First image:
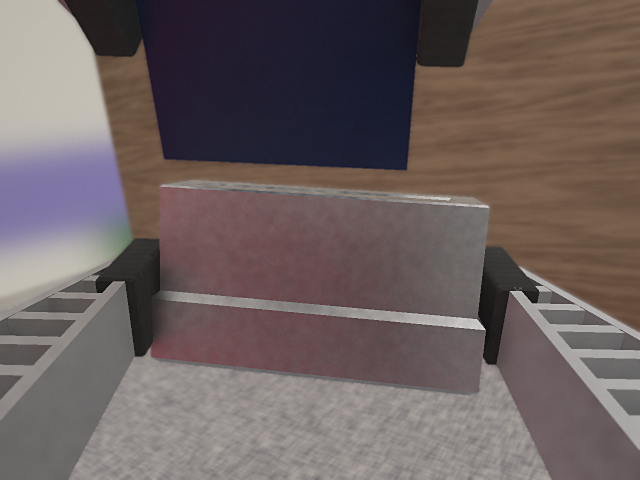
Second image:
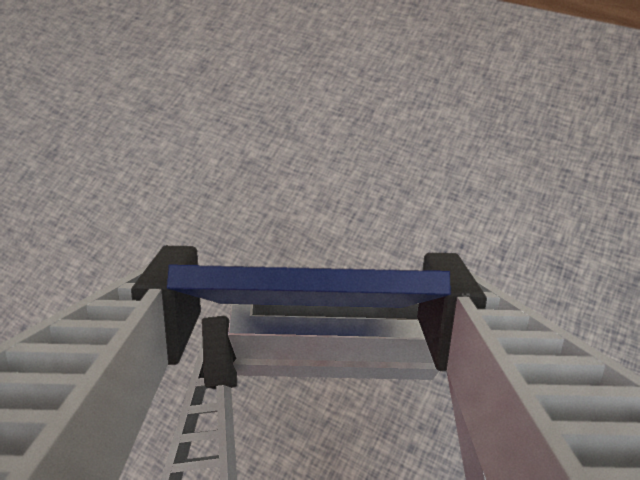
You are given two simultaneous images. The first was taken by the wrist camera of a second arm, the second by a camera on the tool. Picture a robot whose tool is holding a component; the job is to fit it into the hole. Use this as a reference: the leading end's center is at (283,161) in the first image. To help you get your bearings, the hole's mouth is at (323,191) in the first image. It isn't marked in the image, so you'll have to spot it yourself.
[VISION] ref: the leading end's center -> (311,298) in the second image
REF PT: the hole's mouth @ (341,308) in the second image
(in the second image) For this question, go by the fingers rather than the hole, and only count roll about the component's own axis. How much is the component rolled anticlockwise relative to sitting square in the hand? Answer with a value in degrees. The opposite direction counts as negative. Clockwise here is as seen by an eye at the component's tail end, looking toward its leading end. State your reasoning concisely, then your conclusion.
Across its leading end, its midline runs from (220,296) to (401,300)
Square in the fingers, that would run from (220,295) to (401,300)
So it's rolled about 0°
So: 0
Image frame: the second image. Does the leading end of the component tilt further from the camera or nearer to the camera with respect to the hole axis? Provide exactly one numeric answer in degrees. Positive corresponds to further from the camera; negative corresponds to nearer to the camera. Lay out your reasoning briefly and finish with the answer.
If it were straight, the component would be seen about 24° from end-on
It's seen about 4° from end-on
Its tail end leans 24 - 4 = 20° nearer to the camera, so its leading end points further from the camera
So: +20
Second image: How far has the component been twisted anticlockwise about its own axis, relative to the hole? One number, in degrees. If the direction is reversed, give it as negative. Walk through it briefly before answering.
Across its leading end, its midline runs from (220,296) to (401,300)
Matched to the hole, that would run from (220,296) to (401,300)
So it's rolled about 0°
So: 0
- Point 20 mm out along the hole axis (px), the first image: (329,92)
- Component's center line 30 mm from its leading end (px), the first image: (276,5)
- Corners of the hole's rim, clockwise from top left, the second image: (253,298), (428,303), (430,318), (252,314)
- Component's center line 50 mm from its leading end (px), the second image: (309,280)
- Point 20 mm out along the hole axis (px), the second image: (346,278)
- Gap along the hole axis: 5.6 mm
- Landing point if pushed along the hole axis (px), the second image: (311,306)
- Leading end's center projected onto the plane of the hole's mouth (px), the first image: (282,188)
